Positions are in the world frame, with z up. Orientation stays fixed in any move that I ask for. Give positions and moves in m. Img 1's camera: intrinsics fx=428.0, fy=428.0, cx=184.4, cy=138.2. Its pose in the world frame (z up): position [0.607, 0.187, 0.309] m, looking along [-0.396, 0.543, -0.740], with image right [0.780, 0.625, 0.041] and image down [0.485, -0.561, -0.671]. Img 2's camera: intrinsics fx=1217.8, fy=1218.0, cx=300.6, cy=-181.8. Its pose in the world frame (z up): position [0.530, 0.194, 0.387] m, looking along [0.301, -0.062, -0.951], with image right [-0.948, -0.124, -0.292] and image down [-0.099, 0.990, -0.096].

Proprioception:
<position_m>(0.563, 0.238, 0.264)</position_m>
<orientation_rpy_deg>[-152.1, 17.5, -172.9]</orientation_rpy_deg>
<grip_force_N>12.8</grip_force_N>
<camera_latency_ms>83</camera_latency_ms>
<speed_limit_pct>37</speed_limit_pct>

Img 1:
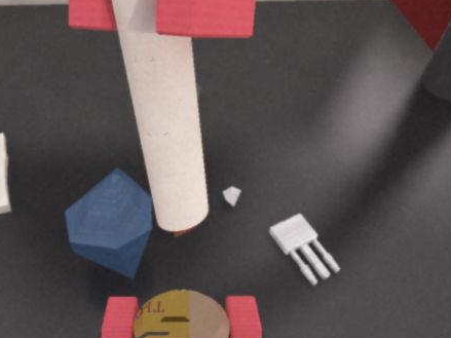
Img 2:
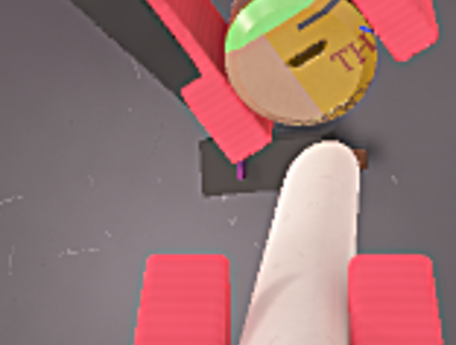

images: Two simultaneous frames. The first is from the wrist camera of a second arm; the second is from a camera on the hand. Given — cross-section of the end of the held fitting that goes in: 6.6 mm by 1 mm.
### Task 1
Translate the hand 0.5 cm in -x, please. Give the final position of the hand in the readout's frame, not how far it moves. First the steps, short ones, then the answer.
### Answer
Now at (0.563, 0.238, 0.264)
Move by (-0.005, 0.000, 0.000)
x: 0.563 - 0.005 = 0.558
y: 0.238 + 0.000 = 0.238
z: 0.264 + 0.000 = 0.264
Final answer: (0.558, 0.238, 0.264)
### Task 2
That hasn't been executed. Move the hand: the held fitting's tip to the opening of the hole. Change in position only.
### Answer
(0.009, -0.014, -0.015)
